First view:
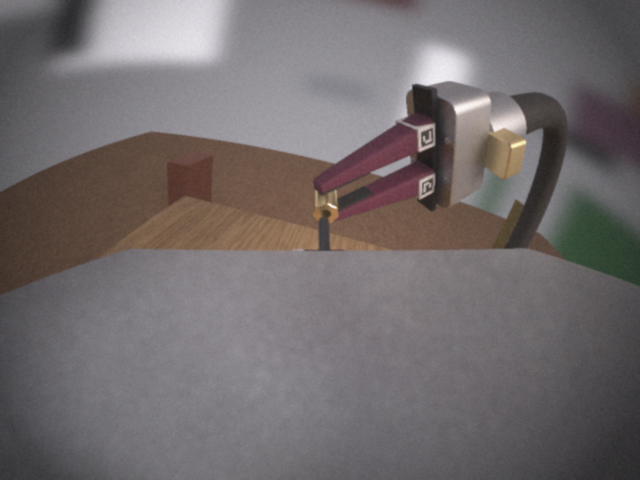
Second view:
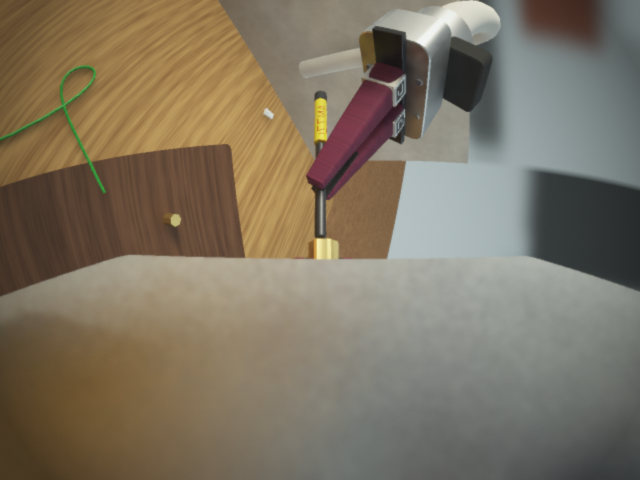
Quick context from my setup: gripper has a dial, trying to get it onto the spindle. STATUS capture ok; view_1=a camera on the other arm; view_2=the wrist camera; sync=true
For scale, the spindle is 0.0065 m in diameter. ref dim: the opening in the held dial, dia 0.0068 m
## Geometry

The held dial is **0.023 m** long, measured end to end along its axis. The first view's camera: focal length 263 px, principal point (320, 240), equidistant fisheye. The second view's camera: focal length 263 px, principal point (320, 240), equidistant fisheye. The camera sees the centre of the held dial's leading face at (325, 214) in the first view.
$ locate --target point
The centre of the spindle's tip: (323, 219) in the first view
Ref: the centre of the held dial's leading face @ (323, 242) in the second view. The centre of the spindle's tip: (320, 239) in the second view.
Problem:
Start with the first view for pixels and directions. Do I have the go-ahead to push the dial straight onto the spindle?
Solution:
Not yet. Move the dial 1.3 mm left and 1.9 mm away from the camera. Then slide it straight on.
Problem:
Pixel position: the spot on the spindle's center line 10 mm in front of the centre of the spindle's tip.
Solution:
(323, 208)
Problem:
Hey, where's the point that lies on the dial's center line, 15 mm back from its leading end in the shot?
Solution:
(325, 199)
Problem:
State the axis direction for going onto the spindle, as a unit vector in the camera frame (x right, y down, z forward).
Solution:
[0.00, 0.71, -0.70]
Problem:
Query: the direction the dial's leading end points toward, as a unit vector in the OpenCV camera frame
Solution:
[0.00, 0.72, -0.70]
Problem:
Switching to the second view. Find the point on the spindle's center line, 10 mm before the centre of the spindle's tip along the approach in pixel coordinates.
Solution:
(320, 257)
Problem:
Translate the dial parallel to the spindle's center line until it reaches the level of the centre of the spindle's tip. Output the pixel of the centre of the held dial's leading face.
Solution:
(323, 238)
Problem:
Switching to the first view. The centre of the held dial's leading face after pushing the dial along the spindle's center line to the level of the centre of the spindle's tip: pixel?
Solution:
(325, 216)
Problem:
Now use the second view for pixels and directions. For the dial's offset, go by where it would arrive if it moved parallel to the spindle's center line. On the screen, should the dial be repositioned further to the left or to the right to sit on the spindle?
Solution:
It should be repositioned further to the left.
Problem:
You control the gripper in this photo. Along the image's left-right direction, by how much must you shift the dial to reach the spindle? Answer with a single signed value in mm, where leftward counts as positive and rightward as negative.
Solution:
+1.6 mm
